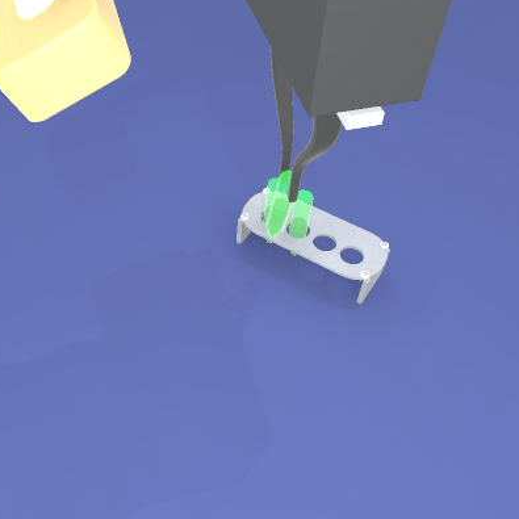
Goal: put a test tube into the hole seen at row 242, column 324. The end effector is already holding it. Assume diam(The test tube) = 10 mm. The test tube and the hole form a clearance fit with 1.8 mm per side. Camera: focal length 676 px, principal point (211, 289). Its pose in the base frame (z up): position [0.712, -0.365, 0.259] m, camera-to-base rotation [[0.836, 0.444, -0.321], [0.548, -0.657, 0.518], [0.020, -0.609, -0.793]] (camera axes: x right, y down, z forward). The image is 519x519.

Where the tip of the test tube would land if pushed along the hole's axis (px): (270, 248)

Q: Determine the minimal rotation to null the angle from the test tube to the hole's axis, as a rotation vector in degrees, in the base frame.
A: [-2, -8, 0]
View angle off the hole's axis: 43°
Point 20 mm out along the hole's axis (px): (330, 217)

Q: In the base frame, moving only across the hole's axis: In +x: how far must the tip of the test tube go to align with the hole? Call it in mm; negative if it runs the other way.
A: 23.3

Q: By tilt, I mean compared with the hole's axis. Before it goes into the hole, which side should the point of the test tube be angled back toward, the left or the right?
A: It should be angled back toward the right.

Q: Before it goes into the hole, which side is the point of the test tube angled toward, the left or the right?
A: It's angled toward the left.
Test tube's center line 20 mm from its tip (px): (279, 213)

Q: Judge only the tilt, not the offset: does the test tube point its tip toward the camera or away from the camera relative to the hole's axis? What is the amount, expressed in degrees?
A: 5° away

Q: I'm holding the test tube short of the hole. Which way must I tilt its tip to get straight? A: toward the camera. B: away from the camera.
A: A

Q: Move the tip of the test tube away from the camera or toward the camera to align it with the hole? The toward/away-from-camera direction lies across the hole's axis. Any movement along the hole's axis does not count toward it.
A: Away

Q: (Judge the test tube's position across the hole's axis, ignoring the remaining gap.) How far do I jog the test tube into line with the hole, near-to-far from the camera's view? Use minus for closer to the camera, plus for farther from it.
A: +11.5 mm
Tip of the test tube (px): (271, 235)

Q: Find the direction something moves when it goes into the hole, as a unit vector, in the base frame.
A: [0.00, 0.00, -1.00]

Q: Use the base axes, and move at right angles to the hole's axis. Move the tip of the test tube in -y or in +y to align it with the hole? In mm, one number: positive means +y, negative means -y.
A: 21.3
